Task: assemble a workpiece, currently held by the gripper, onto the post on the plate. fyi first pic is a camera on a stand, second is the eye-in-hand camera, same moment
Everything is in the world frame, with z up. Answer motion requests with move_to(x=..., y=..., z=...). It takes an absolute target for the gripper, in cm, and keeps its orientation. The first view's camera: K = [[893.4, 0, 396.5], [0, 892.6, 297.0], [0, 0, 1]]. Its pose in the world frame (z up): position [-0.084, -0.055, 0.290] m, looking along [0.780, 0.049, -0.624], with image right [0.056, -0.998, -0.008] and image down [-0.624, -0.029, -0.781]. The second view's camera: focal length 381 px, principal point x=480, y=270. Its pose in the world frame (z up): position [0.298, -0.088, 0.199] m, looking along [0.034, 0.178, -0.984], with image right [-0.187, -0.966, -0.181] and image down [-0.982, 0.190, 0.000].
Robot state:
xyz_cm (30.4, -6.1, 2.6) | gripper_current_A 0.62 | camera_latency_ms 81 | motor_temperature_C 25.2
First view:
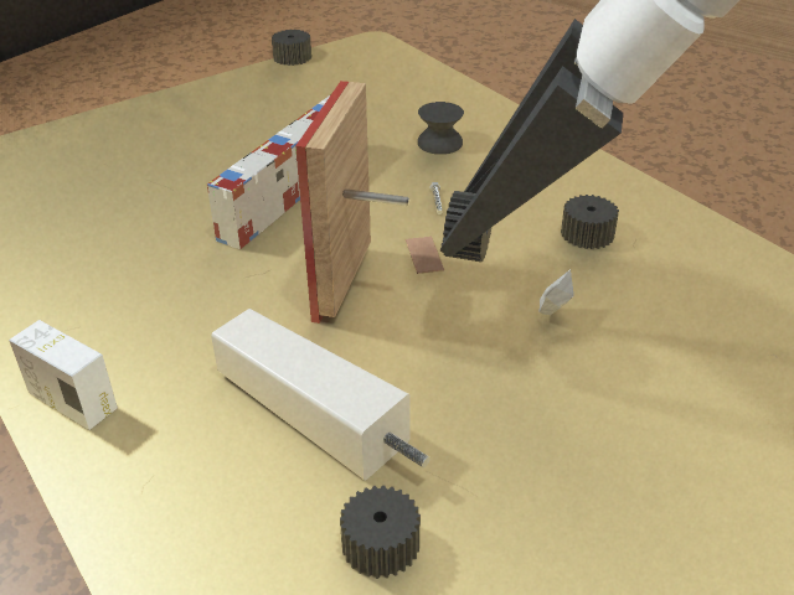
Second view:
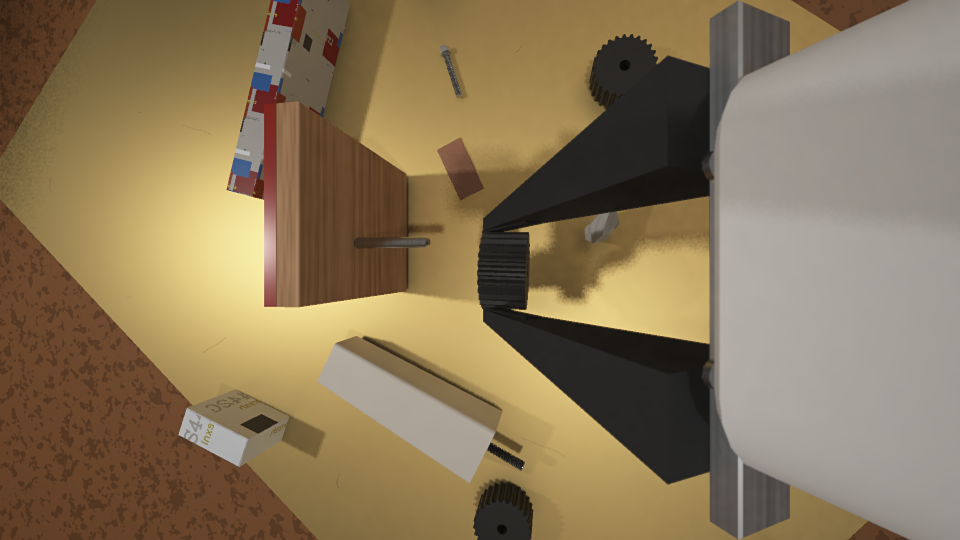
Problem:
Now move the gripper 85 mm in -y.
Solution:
move_to(x=30.4, y=-14.6, z=2.6)
